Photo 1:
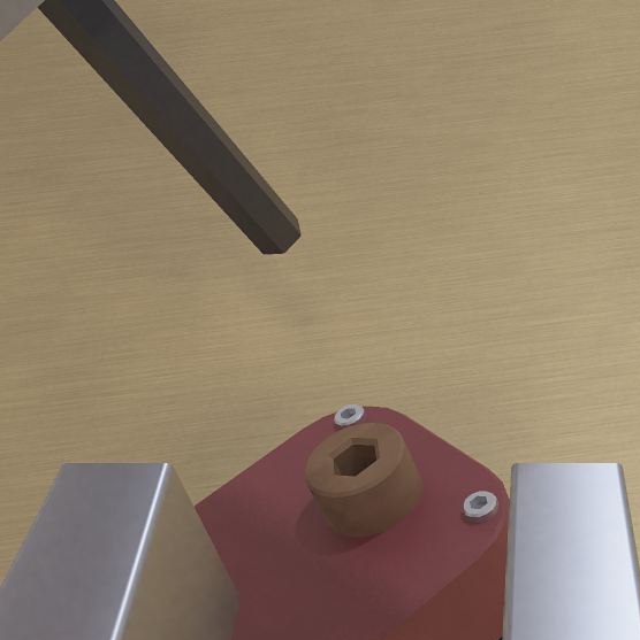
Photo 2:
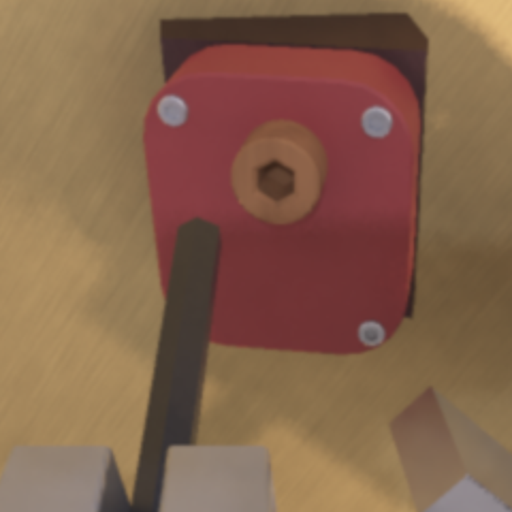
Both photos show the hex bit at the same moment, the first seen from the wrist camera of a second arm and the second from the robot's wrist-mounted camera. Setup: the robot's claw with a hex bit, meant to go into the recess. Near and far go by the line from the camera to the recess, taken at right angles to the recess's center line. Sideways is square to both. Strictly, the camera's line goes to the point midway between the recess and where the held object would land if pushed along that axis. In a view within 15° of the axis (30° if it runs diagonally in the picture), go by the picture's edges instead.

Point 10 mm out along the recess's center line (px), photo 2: (261, 211)
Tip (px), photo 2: (200, 233)
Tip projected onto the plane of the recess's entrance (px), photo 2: (249, 146)
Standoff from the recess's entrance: 28.1 mm
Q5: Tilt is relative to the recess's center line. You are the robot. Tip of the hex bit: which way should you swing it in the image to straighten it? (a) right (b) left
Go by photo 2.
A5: a
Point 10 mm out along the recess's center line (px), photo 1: (322, 396)
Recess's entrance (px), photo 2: (275, 183)
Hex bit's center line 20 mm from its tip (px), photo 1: (167, 107)
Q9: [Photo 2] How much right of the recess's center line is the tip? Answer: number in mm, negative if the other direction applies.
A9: -5.5
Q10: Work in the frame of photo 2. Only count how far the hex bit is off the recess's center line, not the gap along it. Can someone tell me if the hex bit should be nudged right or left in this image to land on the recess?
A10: It should be nudged right.
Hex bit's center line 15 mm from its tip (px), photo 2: (186, 326)
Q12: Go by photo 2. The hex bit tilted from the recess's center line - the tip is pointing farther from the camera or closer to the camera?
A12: Closer
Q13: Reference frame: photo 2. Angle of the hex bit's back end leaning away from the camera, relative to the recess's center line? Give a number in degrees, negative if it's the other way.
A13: 11
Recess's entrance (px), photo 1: (352, 456)
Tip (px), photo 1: (282, 238)
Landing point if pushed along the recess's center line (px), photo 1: (370, 422)
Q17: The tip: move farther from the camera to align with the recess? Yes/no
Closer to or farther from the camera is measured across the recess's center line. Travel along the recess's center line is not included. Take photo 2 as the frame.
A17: Yes
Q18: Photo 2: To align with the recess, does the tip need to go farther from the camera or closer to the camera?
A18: Farther
